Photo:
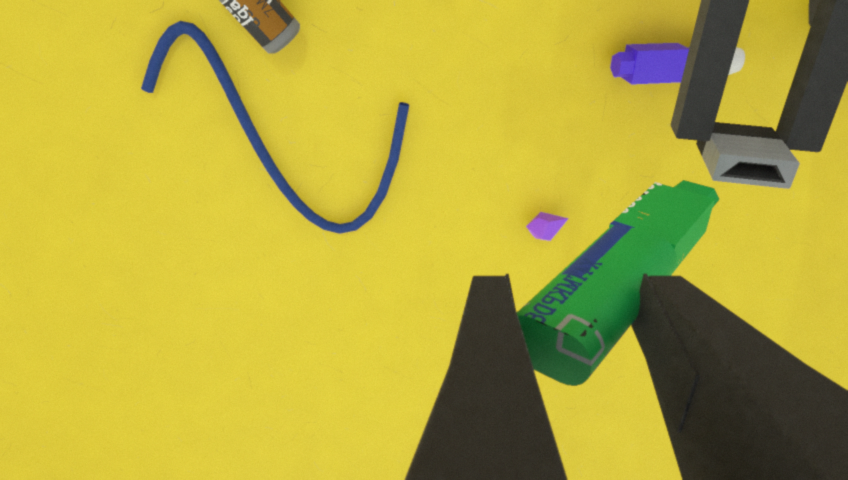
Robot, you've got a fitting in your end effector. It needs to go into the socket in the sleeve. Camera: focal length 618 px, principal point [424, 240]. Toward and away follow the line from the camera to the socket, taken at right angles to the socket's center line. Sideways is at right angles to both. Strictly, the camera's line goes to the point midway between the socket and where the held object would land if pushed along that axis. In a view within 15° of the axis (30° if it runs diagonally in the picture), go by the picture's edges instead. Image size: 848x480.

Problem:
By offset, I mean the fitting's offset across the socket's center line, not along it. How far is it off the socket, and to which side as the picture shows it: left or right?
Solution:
14 mm to the left
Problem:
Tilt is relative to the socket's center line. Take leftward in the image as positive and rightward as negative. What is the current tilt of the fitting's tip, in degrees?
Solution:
-21°
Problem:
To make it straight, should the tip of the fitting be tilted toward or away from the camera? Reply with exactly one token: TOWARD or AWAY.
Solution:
TOWARD
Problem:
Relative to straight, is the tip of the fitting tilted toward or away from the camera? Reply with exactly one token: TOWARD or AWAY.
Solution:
AWAY
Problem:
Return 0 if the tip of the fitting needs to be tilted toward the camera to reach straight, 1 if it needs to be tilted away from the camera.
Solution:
0
